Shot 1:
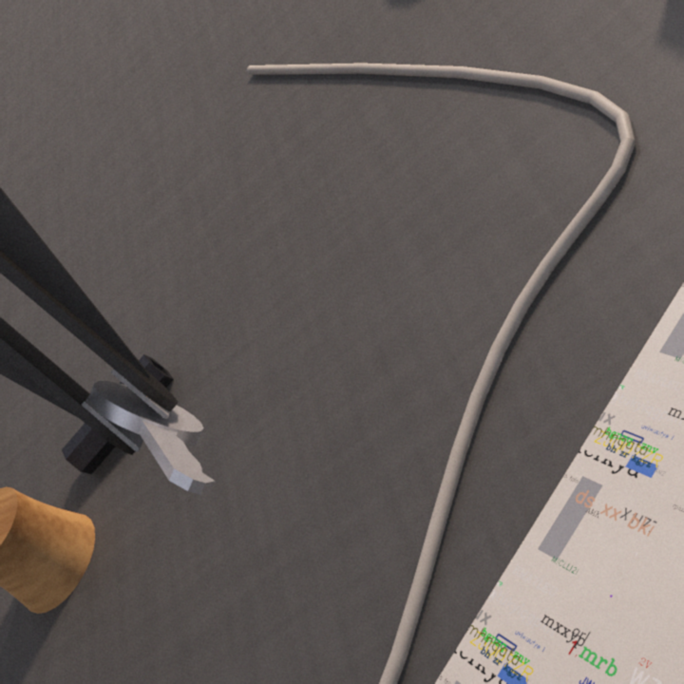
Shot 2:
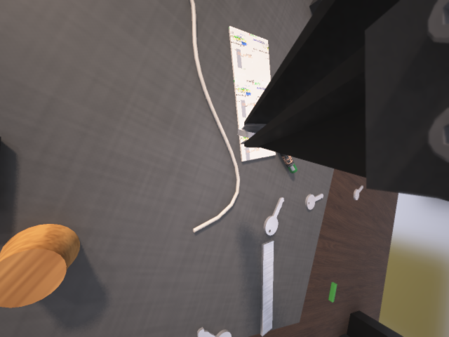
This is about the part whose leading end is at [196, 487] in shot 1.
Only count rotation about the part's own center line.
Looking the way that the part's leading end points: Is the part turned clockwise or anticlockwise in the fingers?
Clockwise
